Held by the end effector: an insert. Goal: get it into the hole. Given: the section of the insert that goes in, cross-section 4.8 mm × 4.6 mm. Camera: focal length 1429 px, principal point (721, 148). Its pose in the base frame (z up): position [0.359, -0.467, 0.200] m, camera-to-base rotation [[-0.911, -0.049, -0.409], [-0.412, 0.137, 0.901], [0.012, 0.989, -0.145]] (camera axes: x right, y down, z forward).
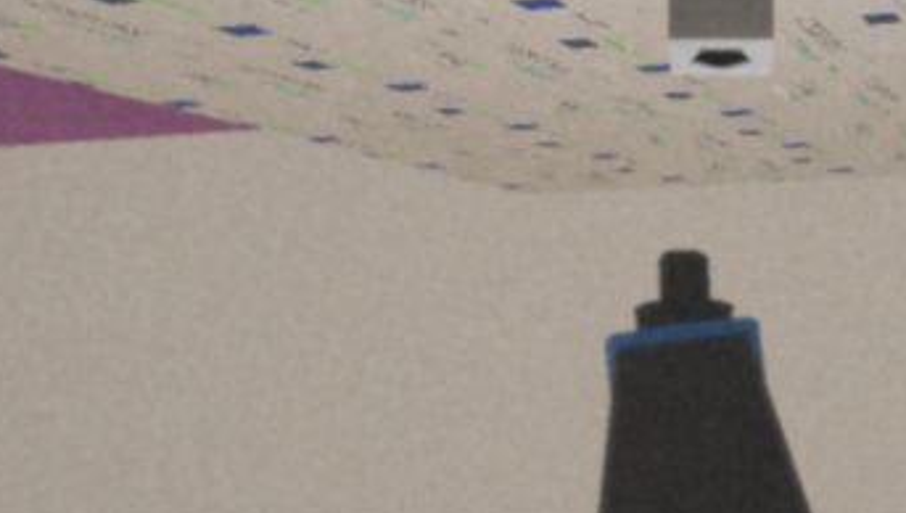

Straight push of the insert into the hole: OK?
No. Swing the insert's back end 2° away from the viewer, pivoting on its tip. Twist it 5° clockwise, as seen from its back end. Move the insert 3.6 mm to the right. Then push it straight in.
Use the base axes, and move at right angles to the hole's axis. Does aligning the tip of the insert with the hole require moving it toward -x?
yes
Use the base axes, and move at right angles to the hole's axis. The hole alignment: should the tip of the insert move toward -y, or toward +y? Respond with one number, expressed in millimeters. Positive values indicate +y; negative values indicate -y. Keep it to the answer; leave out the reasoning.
-1.8
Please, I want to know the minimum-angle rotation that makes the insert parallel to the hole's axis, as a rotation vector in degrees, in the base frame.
[-3, 1, 0]
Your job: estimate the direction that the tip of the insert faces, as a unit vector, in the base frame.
[-0.06, 0.17, -0.98]
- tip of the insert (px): (682, 255)
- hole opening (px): (721, 58)
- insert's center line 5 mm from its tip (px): (683, 308)
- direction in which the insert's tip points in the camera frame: [-0.03, -0.95, 0.32]
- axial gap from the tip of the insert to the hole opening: 19.3 mm
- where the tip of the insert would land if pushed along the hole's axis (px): (684, 59)
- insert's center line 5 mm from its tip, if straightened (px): (682, 308)
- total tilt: 3°
